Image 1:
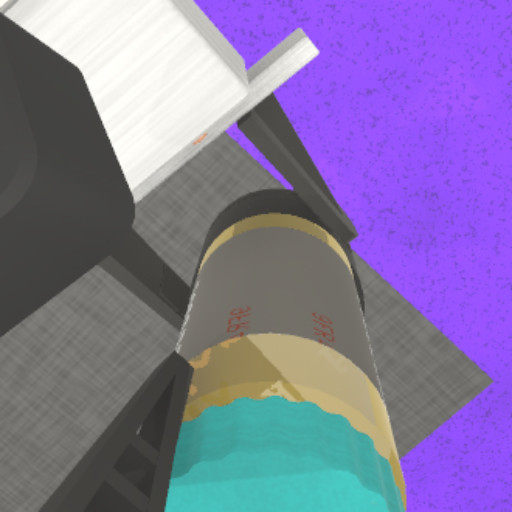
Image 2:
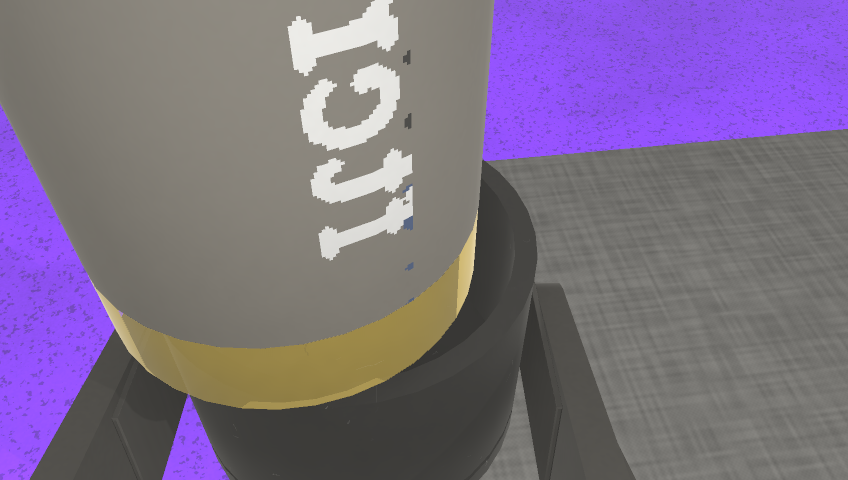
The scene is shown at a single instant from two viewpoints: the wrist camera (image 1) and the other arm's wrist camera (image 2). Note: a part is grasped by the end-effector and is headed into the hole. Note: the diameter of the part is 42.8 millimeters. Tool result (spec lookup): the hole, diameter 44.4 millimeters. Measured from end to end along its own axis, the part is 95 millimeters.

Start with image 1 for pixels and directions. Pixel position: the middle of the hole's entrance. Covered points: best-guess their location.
[275, 307]

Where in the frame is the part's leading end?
[275, 284]

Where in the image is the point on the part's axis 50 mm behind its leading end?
[273, 389]

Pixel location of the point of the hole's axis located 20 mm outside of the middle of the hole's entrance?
[275, 344]

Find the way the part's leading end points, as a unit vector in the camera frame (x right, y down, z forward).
[0.05, -0.22, 0.98]

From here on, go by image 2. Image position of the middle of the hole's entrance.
[345, 239]

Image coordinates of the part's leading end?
[297, 263]

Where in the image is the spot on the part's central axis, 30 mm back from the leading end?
[256, 44]

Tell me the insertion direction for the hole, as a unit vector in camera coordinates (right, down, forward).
[-0.01, 0.69, 0.72]

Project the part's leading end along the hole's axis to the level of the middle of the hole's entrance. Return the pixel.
[300, 277]

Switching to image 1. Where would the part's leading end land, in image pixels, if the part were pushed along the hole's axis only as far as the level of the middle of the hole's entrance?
[275, 280]

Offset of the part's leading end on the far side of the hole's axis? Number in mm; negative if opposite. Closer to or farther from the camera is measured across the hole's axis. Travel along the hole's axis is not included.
-8

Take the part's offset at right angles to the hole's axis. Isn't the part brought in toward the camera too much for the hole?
Yes

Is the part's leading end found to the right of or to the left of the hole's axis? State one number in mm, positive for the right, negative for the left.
0
